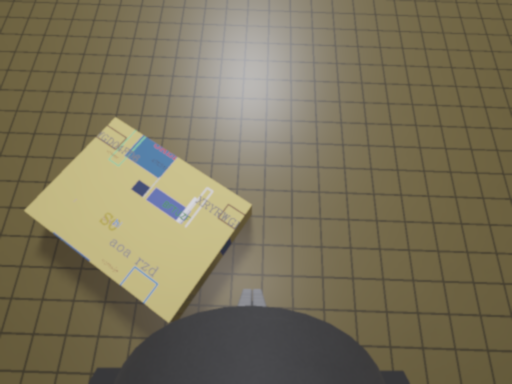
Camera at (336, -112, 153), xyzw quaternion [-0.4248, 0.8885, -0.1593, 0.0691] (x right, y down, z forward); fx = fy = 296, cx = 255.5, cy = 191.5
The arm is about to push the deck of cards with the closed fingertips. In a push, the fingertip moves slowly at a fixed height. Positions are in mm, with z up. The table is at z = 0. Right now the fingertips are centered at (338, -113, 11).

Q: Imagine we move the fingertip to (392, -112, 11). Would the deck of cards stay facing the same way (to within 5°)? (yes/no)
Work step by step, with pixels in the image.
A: The push goes from (252, 295) to (182, 207).
In the image, it goes mostly up.
The center of mass is at (145, 212).
The push's line passes right of the center of mass.
Pushing up, right of the center of mass, turns it counterclockwise.
Answer: no
